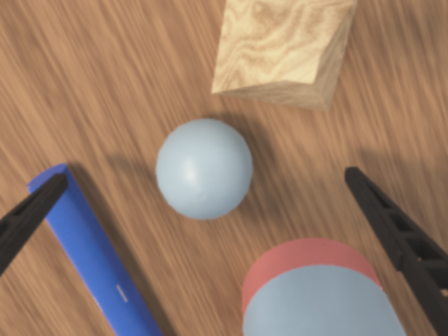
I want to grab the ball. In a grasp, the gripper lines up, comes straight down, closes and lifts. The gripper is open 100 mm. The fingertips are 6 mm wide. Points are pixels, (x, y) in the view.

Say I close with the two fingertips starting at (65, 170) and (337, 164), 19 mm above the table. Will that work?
Yes.
